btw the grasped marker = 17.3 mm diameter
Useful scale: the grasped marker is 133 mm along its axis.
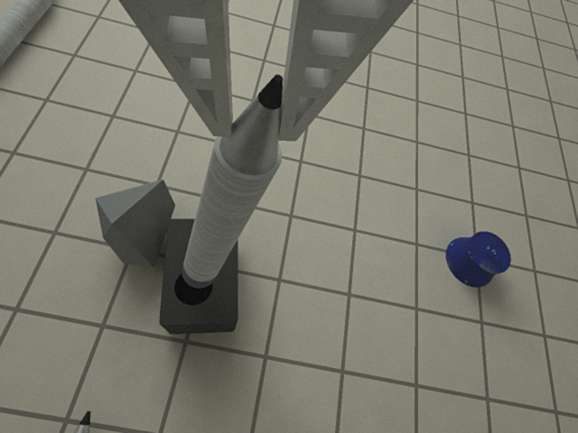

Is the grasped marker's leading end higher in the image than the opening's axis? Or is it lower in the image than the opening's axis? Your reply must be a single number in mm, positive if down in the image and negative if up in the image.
-3.6
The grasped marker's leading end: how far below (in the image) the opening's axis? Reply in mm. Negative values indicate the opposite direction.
-3.6
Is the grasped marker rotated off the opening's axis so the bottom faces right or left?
left
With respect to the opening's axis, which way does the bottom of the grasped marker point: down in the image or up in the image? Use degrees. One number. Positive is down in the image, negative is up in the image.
1
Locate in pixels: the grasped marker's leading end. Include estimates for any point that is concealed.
(199, 271)
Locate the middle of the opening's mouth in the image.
(193, 286)
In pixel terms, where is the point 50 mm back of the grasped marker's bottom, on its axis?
(214, 235)
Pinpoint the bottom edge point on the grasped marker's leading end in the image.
(197, 286)
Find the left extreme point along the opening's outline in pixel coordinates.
(174, 285)
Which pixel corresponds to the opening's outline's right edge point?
(212, 287)
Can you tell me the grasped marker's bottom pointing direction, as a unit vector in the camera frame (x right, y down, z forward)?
[-0.33, 0.41, 0.85]
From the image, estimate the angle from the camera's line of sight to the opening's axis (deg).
14 degrees
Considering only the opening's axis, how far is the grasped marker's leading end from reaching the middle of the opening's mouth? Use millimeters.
Unclear from nearly end-on: probably 2 to 24 mm. A look from the side would help.
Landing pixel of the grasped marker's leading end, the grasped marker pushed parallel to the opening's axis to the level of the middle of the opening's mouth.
(201, 280)
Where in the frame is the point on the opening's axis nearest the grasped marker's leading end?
(191, 278)
